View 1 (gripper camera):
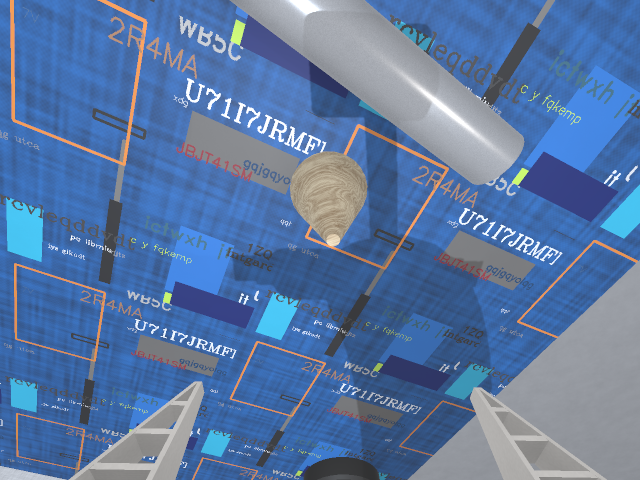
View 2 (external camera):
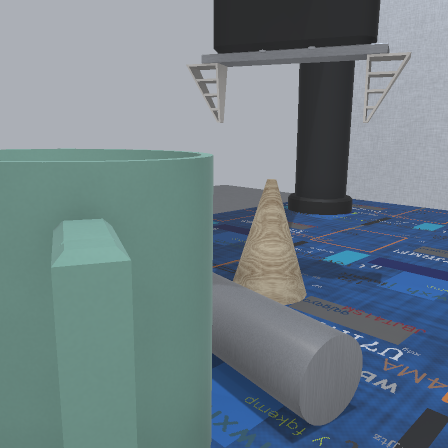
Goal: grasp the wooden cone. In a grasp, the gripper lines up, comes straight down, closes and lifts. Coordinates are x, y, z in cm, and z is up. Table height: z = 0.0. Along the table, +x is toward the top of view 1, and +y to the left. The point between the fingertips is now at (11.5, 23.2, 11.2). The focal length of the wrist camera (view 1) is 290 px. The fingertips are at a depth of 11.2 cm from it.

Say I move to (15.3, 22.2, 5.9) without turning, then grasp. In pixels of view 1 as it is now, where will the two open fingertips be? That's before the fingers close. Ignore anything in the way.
(249, 238) and (458, 244)

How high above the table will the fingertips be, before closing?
5.9 cm

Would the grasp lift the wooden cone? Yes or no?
No
